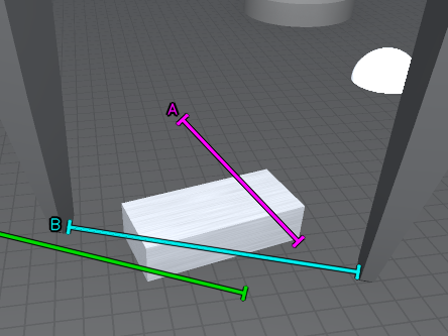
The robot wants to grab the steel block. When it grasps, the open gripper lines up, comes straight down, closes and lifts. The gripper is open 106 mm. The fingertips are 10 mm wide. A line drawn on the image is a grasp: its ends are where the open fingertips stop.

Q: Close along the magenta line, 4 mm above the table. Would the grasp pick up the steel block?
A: No.
